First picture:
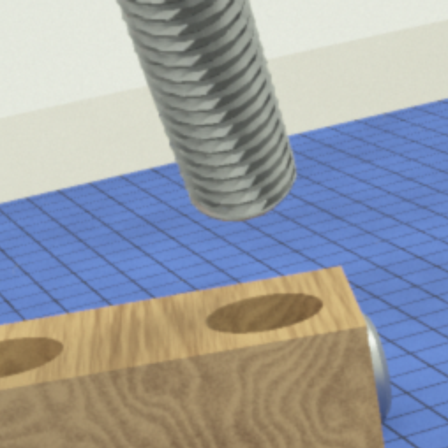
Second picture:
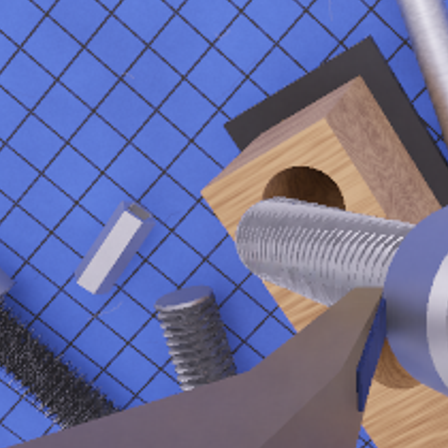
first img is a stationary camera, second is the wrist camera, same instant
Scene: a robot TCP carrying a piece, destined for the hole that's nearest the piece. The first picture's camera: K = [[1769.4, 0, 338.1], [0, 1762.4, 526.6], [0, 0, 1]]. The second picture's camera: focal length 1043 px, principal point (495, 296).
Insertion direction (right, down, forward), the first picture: [0.14, 0.90, 0.42]
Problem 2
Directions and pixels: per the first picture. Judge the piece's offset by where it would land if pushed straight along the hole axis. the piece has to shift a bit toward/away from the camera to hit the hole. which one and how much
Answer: toward, 2.9 mm
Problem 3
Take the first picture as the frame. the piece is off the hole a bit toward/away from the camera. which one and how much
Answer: away, 2.9 mm
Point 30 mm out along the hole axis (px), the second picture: (280, 242)
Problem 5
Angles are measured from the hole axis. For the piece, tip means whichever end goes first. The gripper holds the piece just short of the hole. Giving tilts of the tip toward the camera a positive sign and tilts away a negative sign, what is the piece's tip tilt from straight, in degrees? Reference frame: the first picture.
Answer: -32°
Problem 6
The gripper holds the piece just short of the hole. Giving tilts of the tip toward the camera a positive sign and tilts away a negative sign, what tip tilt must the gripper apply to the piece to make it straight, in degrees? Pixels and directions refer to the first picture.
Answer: +32°
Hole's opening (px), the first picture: (264, 312)
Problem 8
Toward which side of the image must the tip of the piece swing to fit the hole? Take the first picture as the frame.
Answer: Left
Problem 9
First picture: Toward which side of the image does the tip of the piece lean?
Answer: Right
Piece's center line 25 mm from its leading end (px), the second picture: (313, 250)
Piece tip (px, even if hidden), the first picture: (243, 182)
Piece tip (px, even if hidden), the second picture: (274, 238)
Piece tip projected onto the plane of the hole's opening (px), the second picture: (293, 211)
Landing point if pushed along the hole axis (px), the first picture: (264, 307)
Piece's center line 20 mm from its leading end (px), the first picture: (216, 99)
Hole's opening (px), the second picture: (303, 206)
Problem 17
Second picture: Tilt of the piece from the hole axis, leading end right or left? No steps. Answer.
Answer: Left
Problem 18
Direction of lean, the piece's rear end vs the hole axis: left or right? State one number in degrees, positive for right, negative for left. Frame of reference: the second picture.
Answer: 31
